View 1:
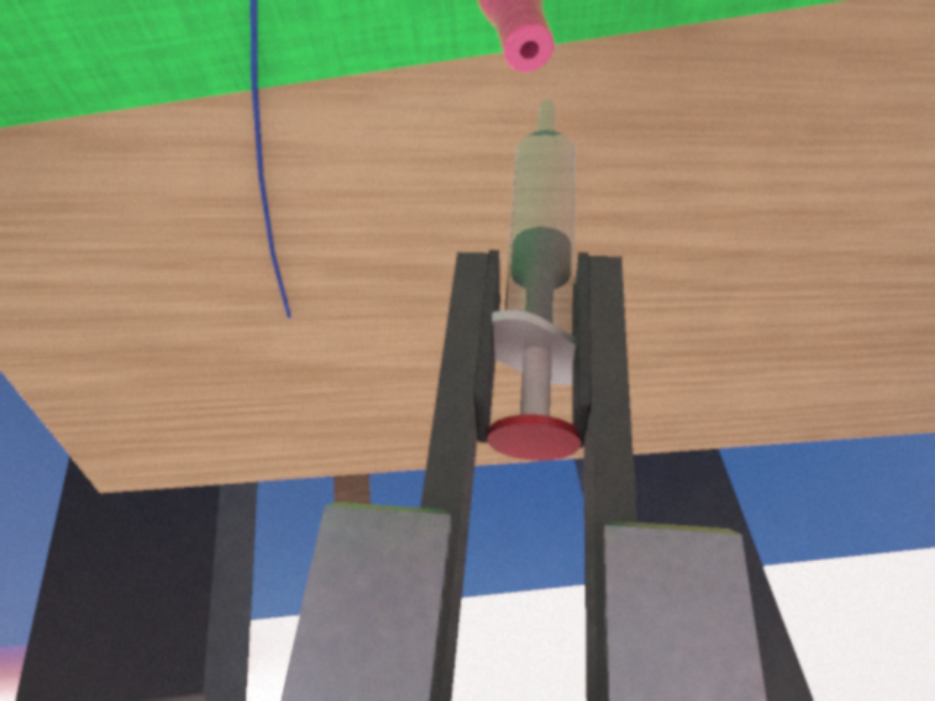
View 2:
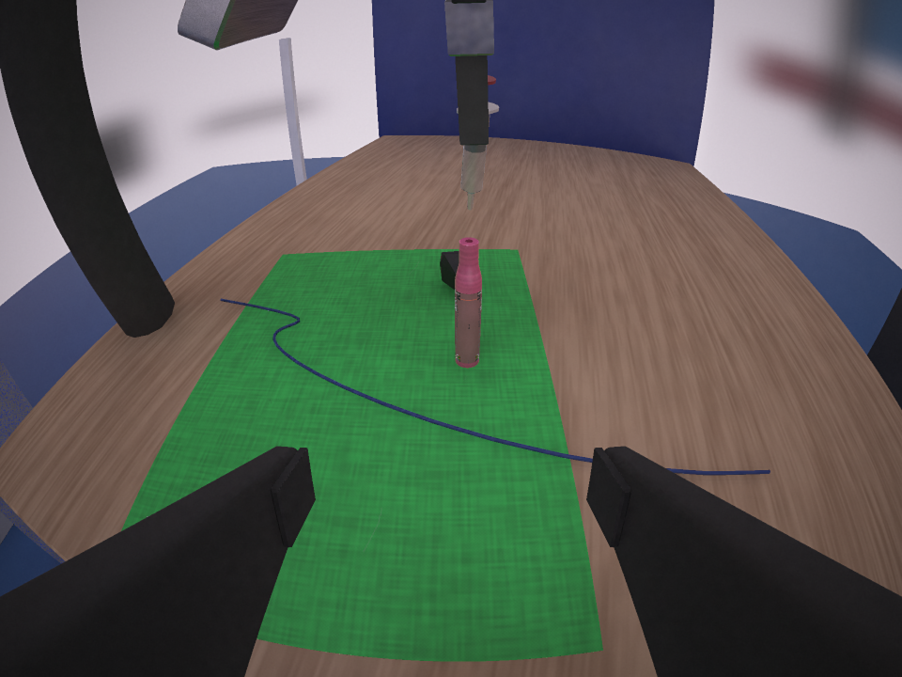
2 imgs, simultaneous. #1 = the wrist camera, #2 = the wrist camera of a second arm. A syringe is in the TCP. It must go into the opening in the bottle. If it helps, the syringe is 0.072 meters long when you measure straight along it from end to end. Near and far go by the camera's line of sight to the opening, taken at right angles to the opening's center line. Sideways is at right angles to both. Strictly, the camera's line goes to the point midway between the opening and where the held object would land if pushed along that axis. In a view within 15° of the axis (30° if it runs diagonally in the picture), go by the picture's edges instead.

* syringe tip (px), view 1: (547, 105)
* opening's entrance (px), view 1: (529, 50)
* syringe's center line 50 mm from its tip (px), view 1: (538, 314)
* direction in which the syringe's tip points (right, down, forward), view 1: [0.09, -0.86, 0.50]
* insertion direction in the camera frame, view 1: [-0.13, -0.82, 0.56]
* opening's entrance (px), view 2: (469, 241)
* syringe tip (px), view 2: (469, 208)
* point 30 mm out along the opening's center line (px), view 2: (469, 189)
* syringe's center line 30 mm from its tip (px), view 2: (474, 158)
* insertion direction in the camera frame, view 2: [0.01, 0.79, 0.61]
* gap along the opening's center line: 1.9 cm
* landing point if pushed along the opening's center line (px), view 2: (469, 241)
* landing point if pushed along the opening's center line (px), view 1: (529, 51)

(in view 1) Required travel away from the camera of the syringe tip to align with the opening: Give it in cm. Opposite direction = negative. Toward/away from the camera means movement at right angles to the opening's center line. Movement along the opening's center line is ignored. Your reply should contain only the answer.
0.0

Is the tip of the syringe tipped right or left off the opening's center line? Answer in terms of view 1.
right
